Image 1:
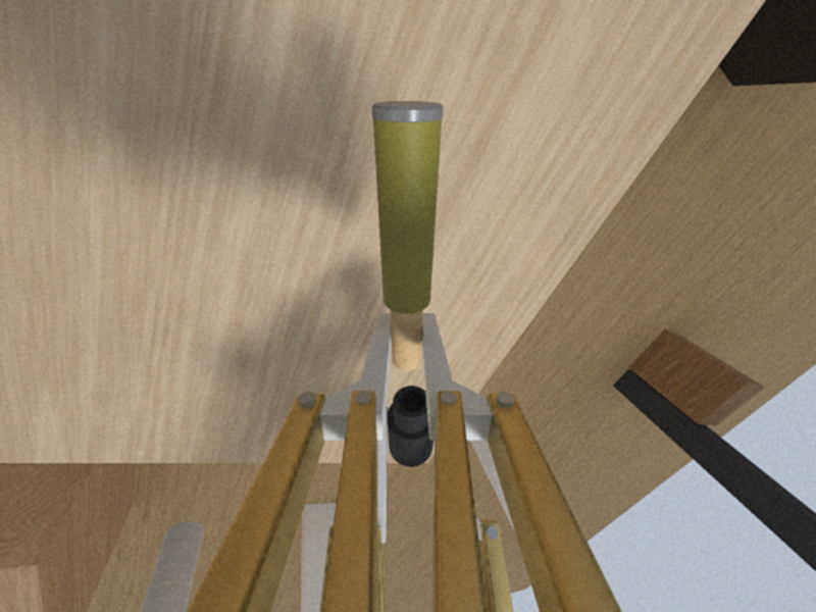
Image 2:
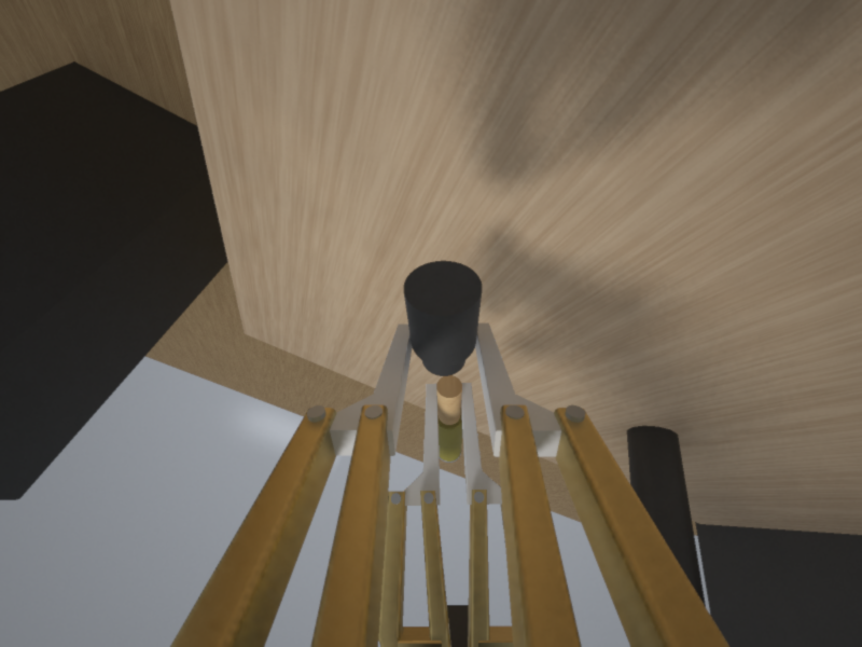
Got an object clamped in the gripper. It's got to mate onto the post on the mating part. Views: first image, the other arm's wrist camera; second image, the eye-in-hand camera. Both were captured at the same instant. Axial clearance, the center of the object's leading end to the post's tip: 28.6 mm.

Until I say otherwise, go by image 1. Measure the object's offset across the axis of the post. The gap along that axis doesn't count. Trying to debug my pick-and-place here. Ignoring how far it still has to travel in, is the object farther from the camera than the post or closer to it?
Closer
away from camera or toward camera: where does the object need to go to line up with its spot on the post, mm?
away from camera, 1.5 mm
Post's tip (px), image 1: [406, 359]
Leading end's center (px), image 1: [411, 400]
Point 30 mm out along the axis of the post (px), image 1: [406, 399]
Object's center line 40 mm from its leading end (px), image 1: [410, 441]
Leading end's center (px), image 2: [443, 357]
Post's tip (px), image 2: [449, 386]
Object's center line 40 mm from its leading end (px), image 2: [442, 291]
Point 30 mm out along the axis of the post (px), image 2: [449, 352]
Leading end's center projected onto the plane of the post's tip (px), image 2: [444, 389]
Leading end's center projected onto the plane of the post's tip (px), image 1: [412, 362]
